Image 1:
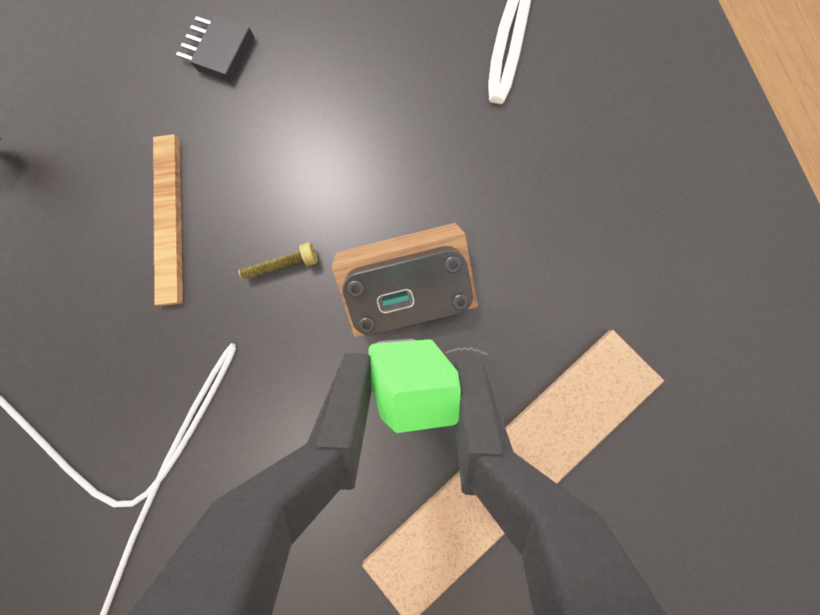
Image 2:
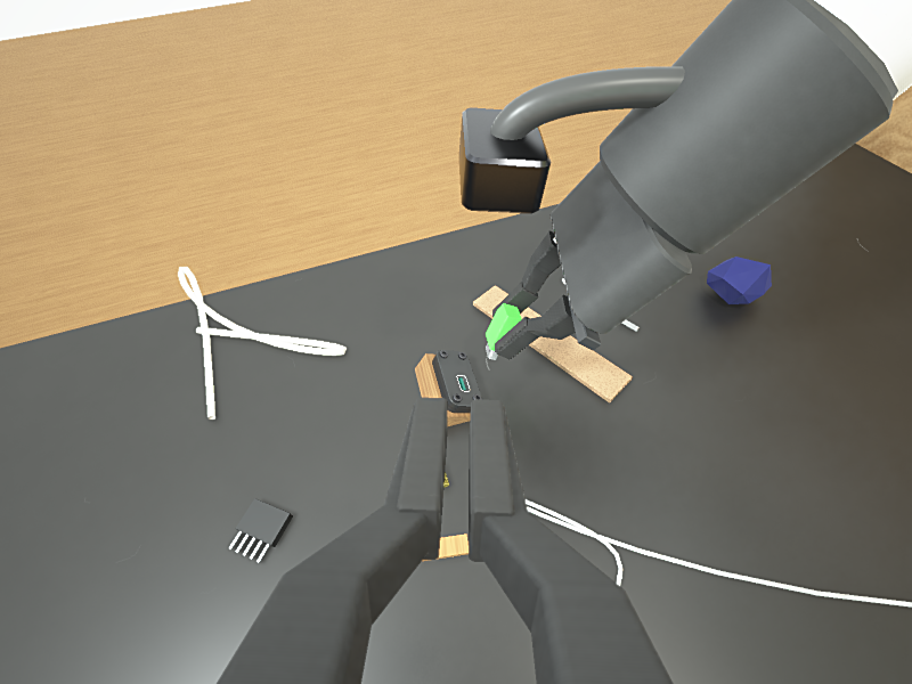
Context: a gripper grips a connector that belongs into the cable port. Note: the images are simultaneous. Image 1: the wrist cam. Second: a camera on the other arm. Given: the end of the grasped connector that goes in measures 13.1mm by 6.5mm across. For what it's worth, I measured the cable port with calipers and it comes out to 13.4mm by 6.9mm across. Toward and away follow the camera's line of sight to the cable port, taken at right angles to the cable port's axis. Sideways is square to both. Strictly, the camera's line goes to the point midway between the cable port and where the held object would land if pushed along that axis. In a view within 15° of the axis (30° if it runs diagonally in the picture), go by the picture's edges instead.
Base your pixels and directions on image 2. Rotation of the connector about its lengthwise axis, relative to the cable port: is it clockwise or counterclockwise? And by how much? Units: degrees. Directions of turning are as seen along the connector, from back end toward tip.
Clockwise, 15.0 deg
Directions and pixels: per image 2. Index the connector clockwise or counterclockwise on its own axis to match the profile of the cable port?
Counterclockwise
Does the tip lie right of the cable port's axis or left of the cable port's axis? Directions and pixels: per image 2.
Right
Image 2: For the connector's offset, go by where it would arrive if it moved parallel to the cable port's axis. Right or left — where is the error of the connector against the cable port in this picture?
Right
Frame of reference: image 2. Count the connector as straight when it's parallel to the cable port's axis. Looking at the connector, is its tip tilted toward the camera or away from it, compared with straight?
toward
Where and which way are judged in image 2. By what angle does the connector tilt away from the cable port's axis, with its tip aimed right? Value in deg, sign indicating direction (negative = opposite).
7.9
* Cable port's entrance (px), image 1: [395, 301]
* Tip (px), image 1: [395, 349]
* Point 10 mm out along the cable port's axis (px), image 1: [396, 310]
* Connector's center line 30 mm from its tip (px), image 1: [422, 400]
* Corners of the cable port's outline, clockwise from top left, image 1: [376, 297], [410, 289], [414, 305], [381, 313]
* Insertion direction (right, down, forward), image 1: [-0.06, -0.35, 0.94]
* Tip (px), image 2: [490, 353]
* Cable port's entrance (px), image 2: [463, 383]
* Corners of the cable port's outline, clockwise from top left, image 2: [456, 375], [465, 375], [470, 391], [461, 390]
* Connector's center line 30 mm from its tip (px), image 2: [510, 316]
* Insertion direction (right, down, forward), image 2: [-0.41, 0.65, 0.63]
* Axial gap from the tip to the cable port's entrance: 35.0 mm
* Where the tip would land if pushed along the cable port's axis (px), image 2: [467, 385]
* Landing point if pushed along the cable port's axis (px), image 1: [393, 309]
